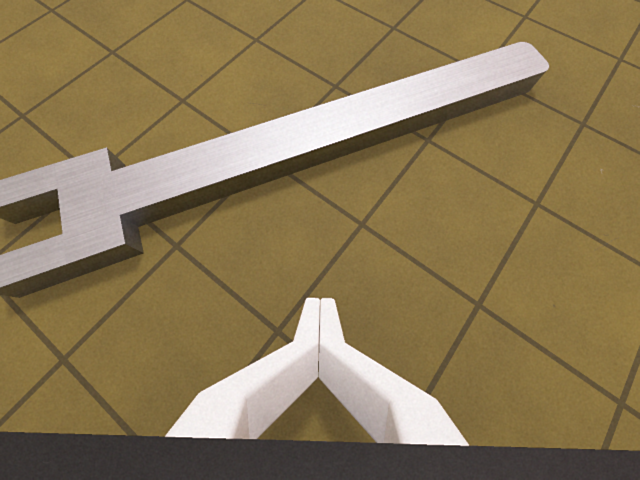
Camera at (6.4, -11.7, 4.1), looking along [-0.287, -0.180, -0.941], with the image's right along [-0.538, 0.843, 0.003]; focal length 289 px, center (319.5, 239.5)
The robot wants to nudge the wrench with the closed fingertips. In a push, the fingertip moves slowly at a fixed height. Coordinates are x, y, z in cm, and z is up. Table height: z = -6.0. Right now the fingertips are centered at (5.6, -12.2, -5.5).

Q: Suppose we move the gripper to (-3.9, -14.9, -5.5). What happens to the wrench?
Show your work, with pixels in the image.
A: The push goes from (319, 315) to (385, 90).
In the image, it goes mostly up.
The center of mass is at (274, 150).
The push's line passes right of the center of mass.
Pushing up, right of the center of mass, turns it counterclockwise.
Answer: It slides, and turns counterclockwise by about 10° (seen from above).

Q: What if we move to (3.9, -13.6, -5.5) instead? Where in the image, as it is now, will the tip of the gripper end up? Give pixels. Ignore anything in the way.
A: (311, 250)
